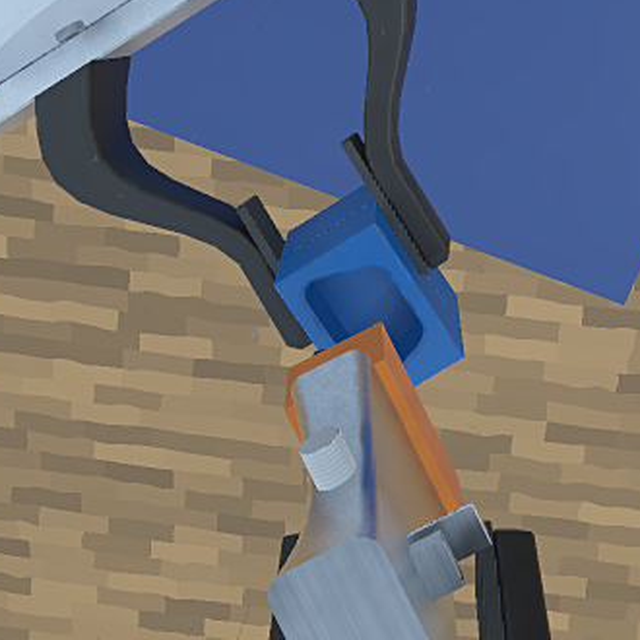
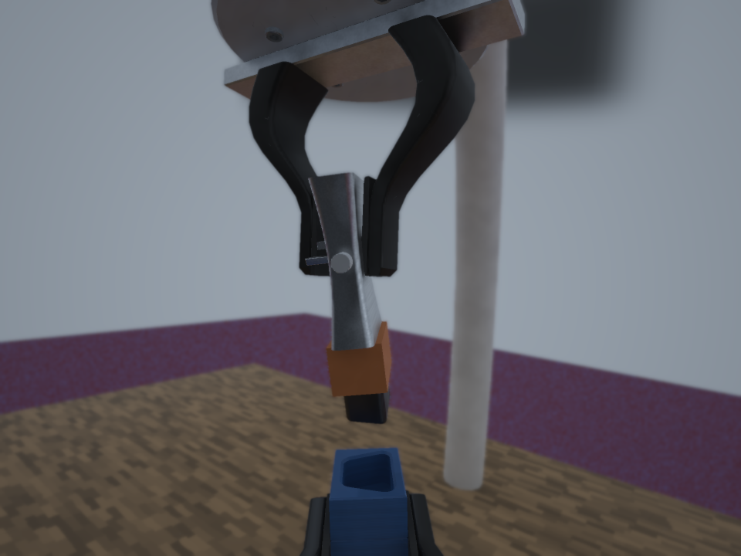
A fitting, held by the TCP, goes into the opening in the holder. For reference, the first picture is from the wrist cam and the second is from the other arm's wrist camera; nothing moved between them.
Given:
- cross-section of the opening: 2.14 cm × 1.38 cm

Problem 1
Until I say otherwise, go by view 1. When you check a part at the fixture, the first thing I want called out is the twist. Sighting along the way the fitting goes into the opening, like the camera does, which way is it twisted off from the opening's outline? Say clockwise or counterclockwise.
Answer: clockwise

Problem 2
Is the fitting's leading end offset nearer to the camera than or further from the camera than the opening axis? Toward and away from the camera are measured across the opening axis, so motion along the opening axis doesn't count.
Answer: further

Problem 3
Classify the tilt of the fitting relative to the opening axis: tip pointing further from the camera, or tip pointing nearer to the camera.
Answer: further

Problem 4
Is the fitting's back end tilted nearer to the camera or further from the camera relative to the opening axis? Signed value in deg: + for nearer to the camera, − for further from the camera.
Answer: 5

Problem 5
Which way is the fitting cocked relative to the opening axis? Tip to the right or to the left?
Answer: left
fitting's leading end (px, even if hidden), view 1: (371, 391)
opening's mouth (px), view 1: (369, 322)
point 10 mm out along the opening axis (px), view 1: (367, 352)
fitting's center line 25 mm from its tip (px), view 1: (377, 477)
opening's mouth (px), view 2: (367, 470)
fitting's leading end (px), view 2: (369, 410)
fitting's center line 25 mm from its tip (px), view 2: (358, 325)
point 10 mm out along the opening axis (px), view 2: (366, 435)
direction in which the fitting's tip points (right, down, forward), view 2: [0.12, 0.98, 0.13]
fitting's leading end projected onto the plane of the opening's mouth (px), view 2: (370, 464)
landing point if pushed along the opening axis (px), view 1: (374, 340)
